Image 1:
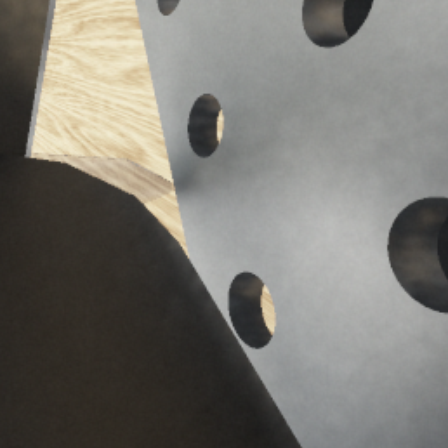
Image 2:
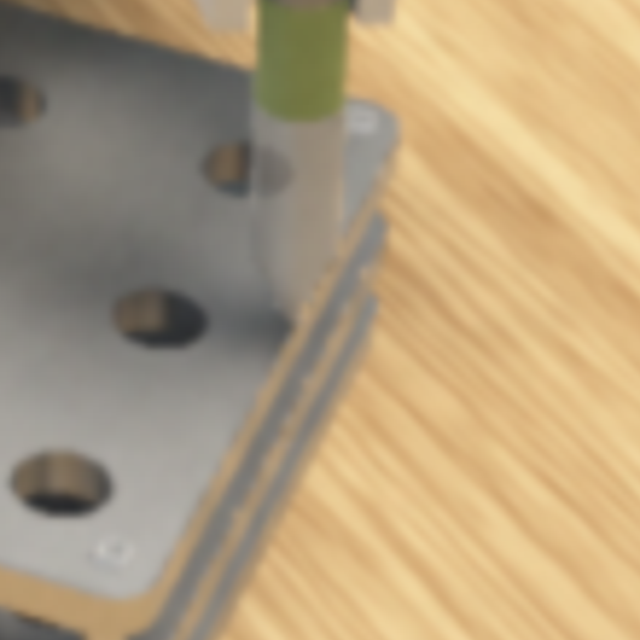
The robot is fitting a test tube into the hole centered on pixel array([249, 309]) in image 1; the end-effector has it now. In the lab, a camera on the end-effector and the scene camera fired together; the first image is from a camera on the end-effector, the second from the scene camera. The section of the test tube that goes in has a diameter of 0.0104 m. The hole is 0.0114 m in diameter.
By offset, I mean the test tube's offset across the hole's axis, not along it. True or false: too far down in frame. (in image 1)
False
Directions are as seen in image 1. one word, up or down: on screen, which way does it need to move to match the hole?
down
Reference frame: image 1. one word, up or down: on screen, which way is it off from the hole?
up
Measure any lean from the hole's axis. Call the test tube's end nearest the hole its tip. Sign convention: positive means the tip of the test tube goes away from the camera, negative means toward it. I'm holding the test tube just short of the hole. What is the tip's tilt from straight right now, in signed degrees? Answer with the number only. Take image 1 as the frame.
4
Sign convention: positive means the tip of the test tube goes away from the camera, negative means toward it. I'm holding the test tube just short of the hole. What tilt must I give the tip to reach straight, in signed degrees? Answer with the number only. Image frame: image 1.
-4
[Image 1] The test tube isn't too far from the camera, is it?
Yes, it is.
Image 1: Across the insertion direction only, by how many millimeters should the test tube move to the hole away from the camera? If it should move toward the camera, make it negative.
-21.0 mm
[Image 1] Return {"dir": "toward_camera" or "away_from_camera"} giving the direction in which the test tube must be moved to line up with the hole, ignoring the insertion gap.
{"dir": "toward_camera"}
